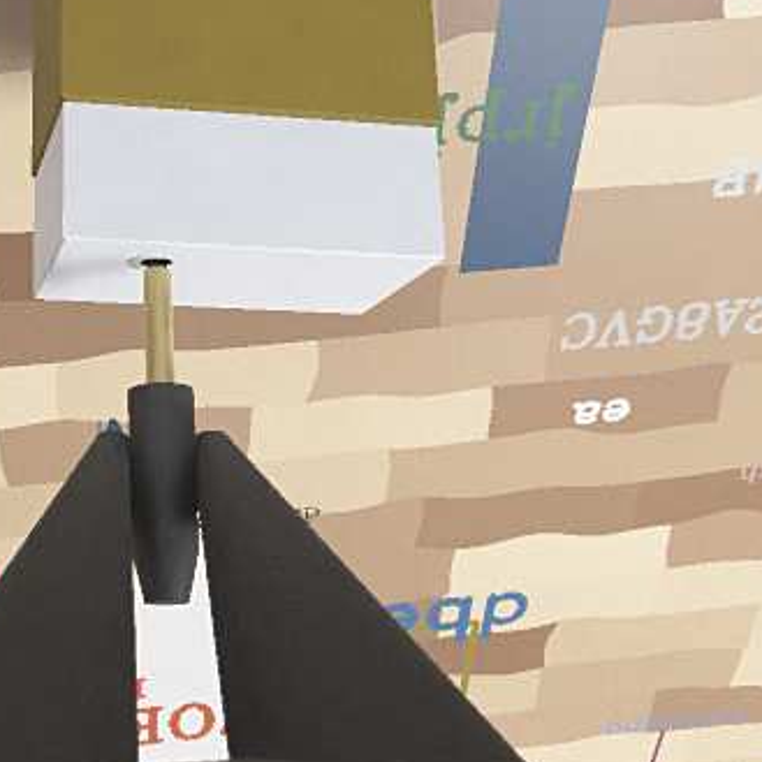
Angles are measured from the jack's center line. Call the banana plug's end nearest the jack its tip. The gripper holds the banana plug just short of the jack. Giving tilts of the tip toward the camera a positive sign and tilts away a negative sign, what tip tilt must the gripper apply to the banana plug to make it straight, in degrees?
+3°
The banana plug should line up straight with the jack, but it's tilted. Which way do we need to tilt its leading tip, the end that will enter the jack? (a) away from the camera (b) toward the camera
b
